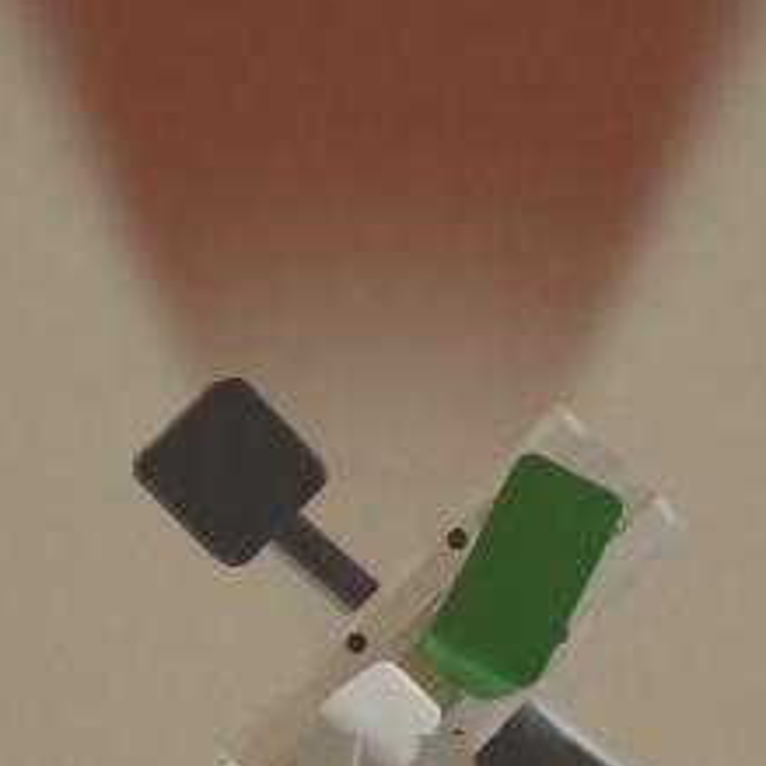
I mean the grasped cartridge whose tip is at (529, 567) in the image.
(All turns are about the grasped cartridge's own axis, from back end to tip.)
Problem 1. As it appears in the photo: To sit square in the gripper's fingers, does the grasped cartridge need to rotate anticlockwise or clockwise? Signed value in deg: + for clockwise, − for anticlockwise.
17

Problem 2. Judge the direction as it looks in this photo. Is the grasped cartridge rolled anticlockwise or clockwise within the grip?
Anticlockwise

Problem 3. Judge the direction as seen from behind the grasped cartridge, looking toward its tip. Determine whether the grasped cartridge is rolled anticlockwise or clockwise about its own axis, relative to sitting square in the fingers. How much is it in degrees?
Clockwise, 17°

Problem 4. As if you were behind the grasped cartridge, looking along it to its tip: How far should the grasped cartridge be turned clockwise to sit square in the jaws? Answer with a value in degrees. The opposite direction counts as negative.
-17
